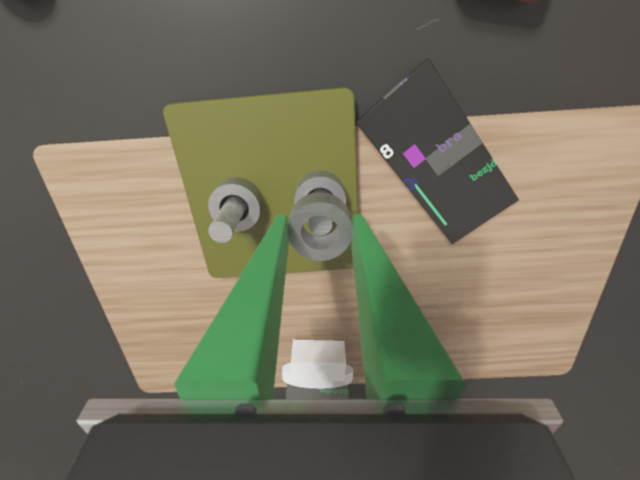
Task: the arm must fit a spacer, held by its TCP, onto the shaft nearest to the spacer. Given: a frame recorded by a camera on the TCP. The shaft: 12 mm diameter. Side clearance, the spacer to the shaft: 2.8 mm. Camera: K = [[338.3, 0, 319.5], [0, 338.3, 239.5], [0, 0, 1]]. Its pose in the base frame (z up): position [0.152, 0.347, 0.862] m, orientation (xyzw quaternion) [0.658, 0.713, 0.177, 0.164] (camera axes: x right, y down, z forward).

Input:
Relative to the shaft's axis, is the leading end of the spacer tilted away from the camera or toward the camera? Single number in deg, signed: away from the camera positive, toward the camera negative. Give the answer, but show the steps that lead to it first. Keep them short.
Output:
Leading end at (320, 220)
10 mm back along its center line: (320, 229)
If it were straight, that would be at (320, 229)
The difference has a component of 0.0 px toward the camera
At about 1.91 px/mm, that's 0.0 / 1.91 = 0.0 mm
Its back end leans asin(0.0 / 10) = 0° that way
So: 0
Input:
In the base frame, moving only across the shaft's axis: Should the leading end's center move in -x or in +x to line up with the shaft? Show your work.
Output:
Move right ≈ 0.1 mm, along [-0.08, 1.00, 0.00]
Move away from the camera ≈ 2.7 mm, along [1.00, 0.08, 0.00]
x: 0.1 × -0.08 + 2.7 × 1.0 = 2.7 mm
So: +x
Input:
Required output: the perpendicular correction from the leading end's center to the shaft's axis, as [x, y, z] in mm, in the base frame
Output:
[2.7, 0.3, 0.0]
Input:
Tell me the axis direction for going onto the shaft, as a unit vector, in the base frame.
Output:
[0.00, 0.00, -1.00]
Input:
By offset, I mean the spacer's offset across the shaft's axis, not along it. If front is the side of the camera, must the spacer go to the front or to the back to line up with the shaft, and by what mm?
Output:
To the back, 2.7 mm.
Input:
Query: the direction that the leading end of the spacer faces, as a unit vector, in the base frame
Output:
[0.00, 0.01, -1.00]
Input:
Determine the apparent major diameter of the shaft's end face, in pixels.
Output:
24 px
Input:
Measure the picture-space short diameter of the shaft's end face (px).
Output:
21 px
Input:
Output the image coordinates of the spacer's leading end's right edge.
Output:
(350, 220)
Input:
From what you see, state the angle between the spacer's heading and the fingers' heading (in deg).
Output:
9°
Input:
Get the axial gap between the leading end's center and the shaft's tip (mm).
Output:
1.2 mm
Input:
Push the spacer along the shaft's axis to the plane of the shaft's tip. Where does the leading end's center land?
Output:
(320, 219)
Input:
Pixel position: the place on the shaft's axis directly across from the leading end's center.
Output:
(320, 225)
